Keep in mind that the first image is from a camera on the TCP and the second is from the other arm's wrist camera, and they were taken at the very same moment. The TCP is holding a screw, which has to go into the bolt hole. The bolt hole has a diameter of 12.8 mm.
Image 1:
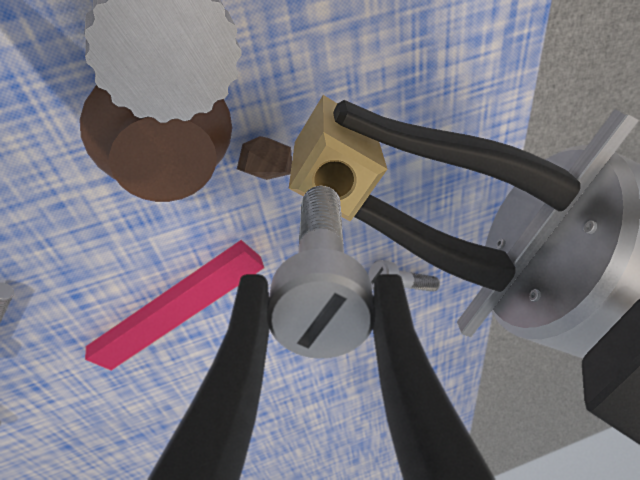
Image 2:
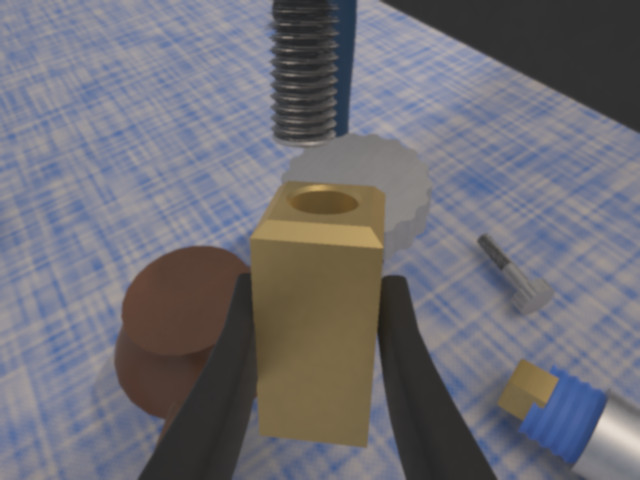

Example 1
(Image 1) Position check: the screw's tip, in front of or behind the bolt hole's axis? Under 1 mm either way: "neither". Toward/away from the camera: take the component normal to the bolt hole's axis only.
behind

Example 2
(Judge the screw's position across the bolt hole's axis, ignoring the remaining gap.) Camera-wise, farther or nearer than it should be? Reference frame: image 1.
Farther
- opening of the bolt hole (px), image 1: (334, 180)
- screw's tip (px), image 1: (321, 202)
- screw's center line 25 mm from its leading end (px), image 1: (321, 244)
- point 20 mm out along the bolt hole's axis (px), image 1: (335, 208)
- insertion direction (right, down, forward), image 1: [-0.01, -0.49, 0.87]
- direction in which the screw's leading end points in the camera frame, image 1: [-0.01, -0.49, 0.87]
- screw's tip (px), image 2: (303, 139)
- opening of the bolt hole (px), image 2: (324, 198)
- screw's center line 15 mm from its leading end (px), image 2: (303, 52)
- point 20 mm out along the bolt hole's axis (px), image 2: (326, 89)
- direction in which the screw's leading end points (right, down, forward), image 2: [-0.02, 0.90, 0.44]
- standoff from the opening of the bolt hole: 11 mm
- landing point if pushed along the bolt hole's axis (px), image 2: (303, 192)
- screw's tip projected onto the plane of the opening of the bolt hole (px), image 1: (321, 188)
